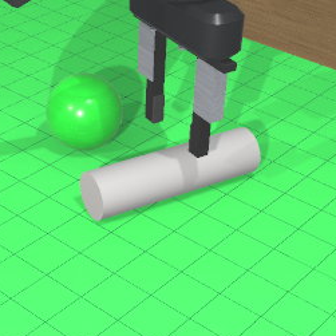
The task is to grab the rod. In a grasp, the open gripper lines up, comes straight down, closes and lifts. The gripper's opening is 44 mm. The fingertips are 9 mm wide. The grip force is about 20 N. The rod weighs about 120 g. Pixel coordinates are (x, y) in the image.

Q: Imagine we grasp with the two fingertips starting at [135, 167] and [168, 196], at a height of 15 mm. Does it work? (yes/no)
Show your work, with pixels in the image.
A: Way in: clear.
The fingers overlap it by 21 mm from their tips.
Width at the pads: 35 mm
Once gripped, the pads press on it head-on.
Weight: about 120 g
Center of mass: [172, 171], 18 mm horizontally from the middle of where it's gripped
The pads can hold that.
Answer: yes
